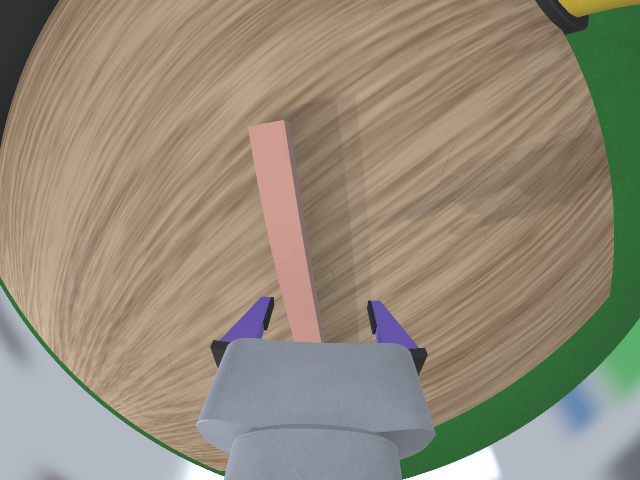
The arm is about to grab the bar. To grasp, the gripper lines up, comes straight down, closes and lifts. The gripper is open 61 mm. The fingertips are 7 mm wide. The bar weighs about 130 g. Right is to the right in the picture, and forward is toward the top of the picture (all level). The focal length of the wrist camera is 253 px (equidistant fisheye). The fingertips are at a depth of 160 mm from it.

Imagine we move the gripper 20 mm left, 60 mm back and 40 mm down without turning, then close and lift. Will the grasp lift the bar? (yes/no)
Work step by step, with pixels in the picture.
Open fingertips: (266, 326) and (333, 330)
Their height above the table: 13 mm
Way in: clear.
The fingers overlap it by 11 mm from their tips.
Width at the pads: 23 mm
Once gripped, the pads press on it about 5° from head-on.
Weight: about 130 g
Center of mass: (298, 284), 49 mm horizontally from the middle of where it's gripped
The pads can hold that.
Answer: yes
